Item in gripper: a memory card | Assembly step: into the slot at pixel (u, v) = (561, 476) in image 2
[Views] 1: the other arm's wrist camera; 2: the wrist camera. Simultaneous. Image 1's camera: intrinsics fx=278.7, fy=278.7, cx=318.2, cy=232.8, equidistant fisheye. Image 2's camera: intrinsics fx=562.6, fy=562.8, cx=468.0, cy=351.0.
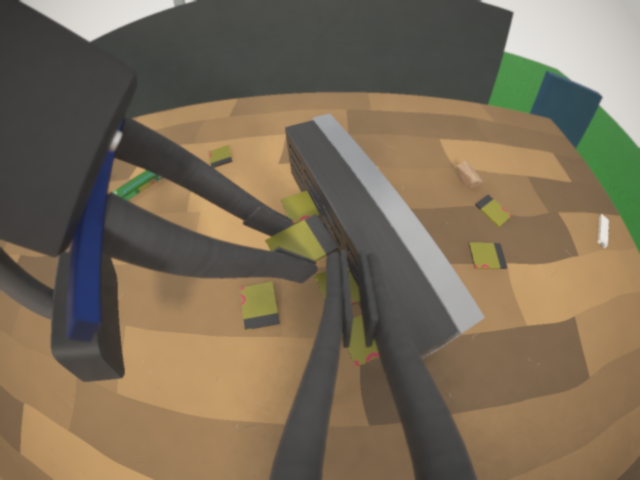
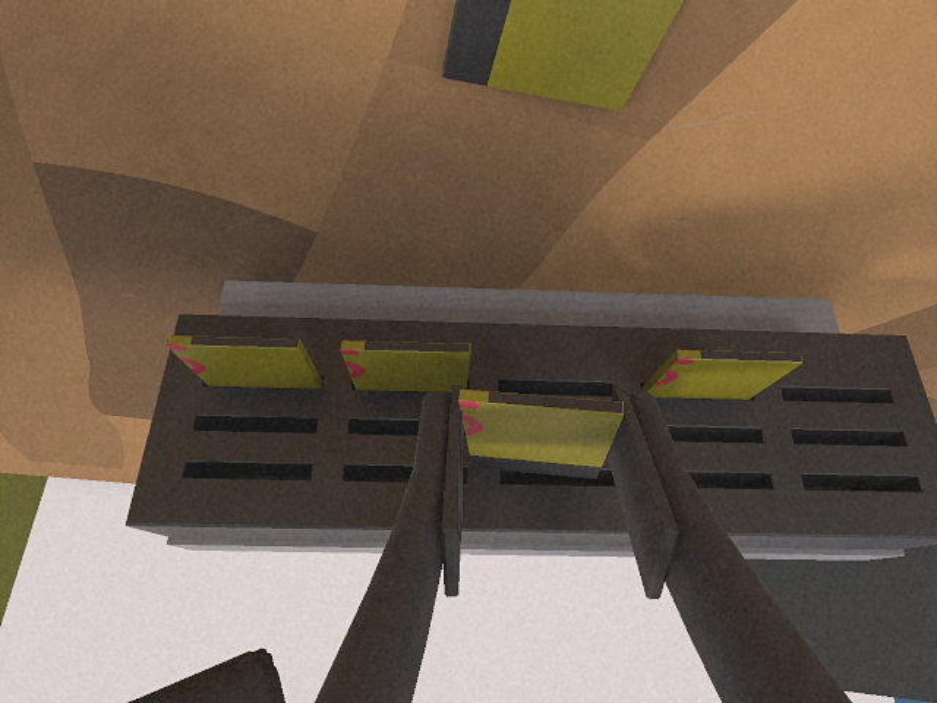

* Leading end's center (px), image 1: [327, 230]
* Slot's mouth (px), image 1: [331, 218]
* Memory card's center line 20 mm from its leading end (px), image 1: [294, 248]
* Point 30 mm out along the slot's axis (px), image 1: [280, 236]
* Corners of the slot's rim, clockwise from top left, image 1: [322, 201], [341, 234], [340, 237], [322, 205]
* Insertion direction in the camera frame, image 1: [0.93, -0.33, 0.19]
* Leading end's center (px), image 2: [533, 468]
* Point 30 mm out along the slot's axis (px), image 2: [598, 436]
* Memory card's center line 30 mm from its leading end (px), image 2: [539, 406]
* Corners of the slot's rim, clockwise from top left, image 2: [499, 467], [620, 470], [622, 485], [500, 483]
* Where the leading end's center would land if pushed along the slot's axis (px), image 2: [530, 474]
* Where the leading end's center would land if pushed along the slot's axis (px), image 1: [336, 227]

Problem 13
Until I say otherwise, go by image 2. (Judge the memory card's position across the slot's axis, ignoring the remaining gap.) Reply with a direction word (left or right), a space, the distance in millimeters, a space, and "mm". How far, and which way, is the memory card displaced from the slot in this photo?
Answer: left 6.3 mm

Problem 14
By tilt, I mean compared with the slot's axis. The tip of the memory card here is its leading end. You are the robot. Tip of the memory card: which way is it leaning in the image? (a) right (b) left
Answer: a

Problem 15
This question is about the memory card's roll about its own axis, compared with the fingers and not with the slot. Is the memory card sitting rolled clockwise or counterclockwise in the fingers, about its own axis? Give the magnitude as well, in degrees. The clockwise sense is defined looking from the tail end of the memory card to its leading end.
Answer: Clockwise, 6.2°

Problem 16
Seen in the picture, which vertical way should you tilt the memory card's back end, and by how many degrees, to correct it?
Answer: Down, 4.8°

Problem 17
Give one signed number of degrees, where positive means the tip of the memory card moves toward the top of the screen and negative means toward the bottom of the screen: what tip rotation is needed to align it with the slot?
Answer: 4.8

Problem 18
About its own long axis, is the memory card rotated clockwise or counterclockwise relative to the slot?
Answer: Clockwise

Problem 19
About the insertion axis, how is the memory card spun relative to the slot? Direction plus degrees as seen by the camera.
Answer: CW 6.2°

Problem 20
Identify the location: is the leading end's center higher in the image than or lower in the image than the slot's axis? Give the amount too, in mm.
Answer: Higher, 0.5 mm

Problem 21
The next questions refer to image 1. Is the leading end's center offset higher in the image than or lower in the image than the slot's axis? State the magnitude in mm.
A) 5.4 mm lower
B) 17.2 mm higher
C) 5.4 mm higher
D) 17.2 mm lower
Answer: A

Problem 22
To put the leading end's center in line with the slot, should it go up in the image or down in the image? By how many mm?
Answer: Up, 5.4 mm
